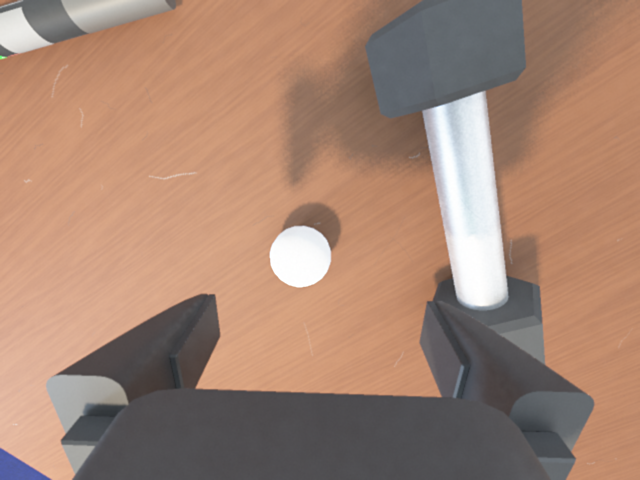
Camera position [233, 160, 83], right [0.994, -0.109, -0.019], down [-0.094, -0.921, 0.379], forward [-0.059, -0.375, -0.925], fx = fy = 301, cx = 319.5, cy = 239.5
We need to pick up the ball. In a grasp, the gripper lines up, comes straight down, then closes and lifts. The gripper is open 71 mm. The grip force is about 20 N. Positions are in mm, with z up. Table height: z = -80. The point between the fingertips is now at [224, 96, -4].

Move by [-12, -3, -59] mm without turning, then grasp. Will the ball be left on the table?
No.

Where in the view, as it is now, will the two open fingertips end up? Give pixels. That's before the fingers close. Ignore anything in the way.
[234, 255] and [366, 259]

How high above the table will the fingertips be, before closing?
18 mm

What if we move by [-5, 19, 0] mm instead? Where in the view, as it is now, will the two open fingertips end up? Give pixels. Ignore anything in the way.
[188, 266] and [406, 273]
